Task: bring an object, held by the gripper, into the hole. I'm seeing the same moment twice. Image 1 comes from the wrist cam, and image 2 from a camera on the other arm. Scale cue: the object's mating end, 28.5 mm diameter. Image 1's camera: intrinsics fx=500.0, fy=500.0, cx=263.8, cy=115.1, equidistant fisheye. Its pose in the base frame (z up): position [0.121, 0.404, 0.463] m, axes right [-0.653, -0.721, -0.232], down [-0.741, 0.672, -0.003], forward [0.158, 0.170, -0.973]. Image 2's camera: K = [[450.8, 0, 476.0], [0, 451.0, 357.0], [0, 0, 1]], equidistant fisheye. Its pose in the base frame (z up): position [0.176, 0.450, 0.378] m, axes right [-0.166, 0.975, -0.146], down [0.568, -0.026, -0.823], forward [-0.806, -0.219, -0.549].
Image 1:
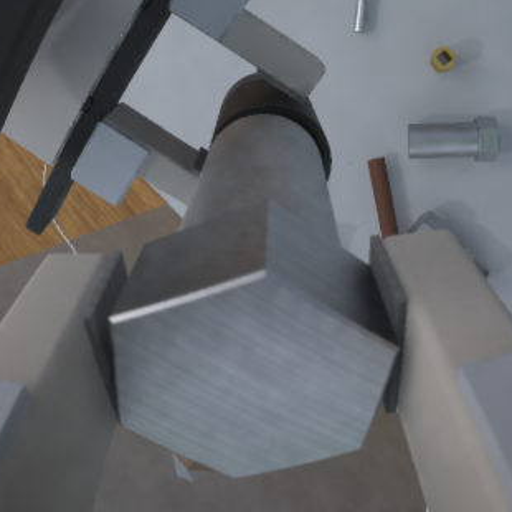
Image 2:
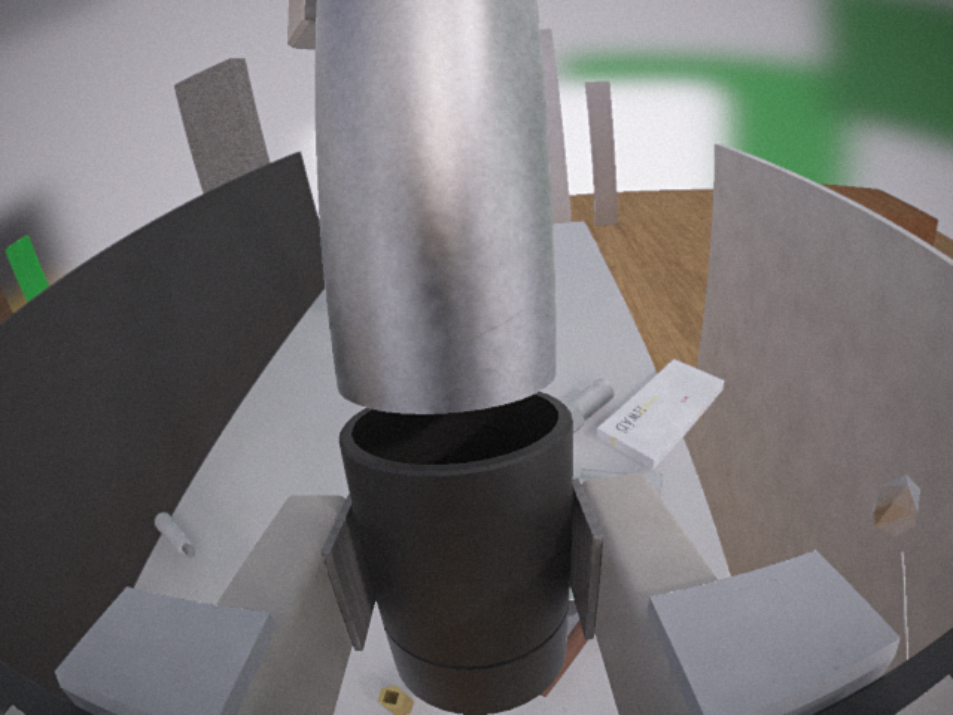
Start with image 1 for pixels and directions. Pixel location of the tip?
(264, 170)
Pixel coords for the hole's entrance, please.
(269, 165)
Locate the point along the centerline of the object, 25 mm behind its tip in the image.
(260, 216)
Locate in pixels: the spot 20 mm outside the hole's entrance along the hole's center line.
(271, 196)
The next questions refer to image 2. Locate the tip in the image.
(446, 372)
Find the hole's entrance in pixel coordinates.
(454, 417)
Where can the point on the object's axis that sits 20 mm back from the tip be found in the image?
(436, 216)
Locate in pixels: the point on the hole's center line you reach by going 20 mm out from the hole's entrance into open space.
(440, 272)
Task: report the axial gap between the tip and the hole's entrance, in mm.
7.1
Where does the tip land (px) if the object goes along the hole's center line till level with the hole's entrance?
(451, 423)
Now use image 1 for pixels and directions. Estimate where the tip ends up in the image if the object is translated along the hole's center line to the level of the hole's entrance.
(263, 160)
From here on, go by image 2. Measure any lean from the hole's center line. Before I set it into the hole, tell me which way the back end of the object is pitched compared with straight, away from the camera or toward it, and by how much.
Toward the camera by 2°
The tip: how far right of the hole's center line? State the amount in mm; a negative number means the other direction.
-0.5
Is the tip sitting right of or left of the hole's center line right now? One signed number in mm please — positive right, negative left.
-0.5
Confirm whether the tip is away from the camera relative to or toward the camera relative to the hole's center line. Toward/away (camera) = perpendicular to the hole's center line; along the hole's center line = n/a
Toward
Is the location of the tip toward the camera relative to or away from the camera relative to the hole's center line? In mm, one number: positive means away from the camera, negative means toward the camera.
-2.0
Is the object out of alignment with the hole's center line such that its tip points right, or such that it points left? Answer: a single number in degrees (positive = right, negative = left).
-1
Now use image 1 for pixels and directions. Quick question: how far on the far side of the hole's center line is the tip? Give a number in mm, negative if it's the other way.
-1.5
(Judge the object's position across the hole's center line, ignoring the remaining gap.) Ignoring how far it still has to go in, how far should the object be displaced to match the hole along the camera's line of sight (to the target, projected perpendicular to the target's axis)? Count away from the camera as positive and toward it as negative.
+1.5 mm
